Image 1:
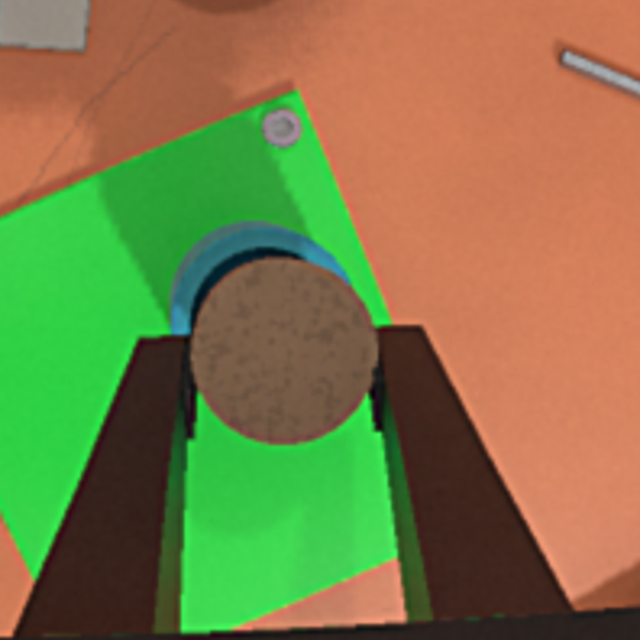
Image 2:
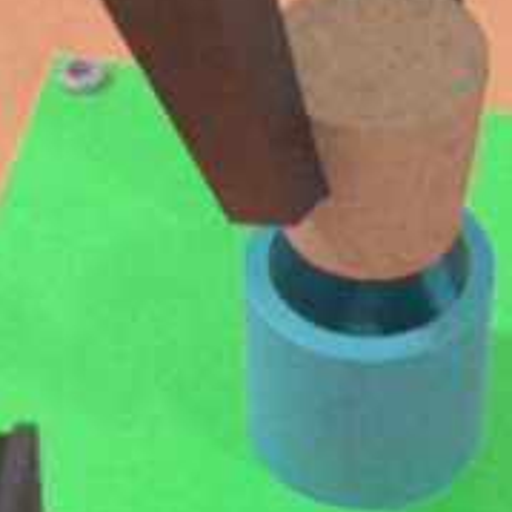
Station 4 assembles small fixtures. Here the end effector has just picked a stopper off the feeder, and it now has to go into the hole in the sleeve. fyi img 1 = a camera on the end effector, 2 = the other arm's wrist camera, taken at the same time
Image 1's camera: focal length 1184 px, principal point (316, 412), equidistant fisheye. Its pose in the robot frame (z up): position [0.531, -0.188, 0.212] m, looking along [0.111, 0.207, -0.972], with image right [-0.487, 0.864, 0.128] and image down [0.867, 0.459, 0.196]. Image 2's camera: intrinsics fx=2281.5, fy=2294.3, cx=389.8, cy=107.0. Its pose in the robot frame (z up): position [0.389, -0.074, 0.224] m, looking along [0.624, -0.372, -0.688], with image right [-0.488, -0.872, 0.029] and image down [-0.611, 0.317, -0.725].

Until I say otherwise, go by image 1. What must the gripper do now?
It's lined up and straight, so push it straight in.

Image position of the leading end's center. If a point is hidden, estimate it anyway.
(268, 329)

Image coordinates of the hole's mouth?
(265, 322)

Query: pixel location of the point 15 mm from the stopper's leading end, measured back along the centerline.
(278, 343)

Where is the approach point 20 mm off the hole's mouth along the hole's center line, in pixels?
(277, 340)

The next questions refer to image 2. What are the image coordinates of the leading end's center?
(371, 212)

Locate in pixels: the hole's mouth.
(368, 260)

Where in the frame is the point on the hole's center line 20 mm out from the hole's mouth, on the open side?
(373, 135)

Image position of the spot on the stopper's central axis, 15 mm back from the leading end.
(374, 115)

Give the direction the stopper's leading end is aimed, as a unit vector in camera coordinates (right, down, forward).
[-0.03, 0.73, 0.69]

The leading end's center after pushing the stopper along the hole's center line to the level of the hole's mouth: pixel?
(369, 259)

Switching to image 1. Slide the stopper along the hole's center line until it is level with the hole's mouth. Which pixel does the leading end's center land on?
(264, 322)
